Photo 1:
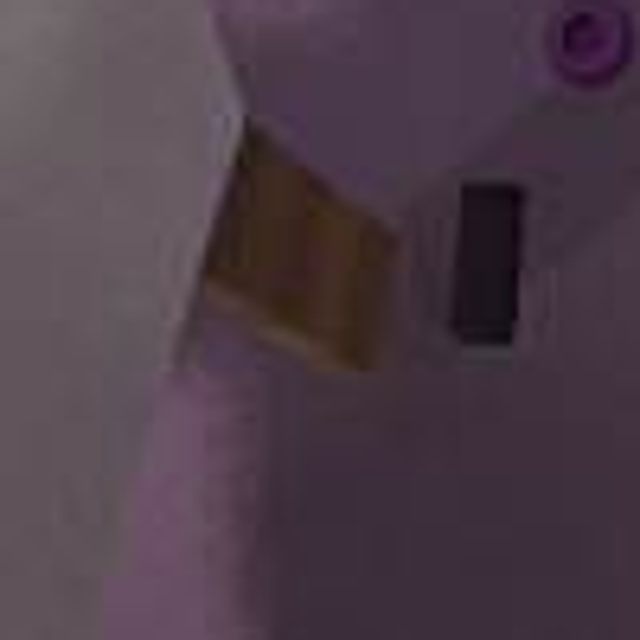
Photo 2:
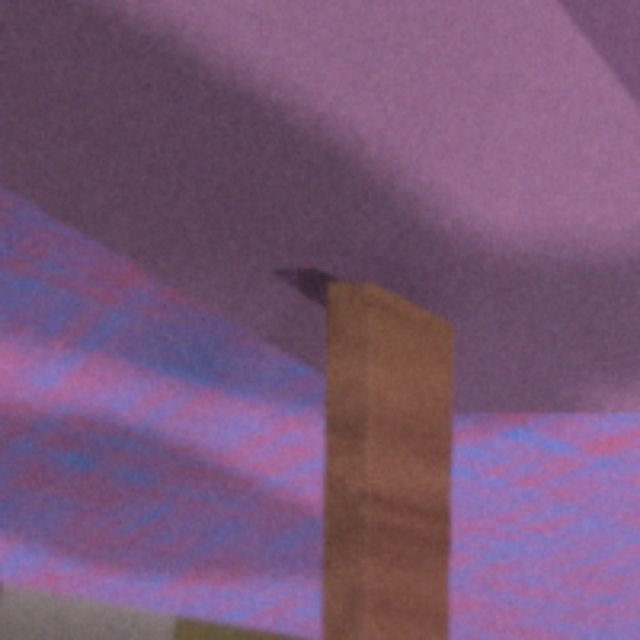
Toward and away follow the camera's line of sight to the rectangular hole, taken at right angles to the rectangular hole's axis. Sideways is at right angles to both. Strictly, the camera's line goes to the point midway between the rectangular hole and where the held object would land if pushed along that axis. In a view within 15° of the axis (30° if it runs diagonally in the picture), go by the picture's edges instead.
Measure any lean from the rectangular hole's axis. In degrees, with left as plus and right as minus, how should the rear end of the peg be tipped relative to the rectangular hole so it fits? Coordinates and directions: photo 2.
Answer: +6.5°
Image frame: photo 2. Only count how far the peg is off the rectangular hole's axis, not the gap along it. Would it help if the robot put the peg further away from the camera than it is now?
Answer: Yes
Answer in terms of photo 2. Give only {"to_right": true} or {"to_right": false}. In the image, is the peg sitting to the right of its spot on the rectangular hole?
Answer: {"to_right": true}
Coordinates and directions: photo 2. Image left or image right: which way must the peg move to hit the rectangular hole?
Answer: Image left
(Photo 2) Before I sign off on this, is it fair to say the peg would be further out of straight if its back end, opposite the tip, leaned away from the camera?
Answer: Yes
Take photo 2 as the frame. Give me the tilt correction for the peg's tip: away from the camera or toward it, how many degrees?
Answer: Away from the camera, 7.3°
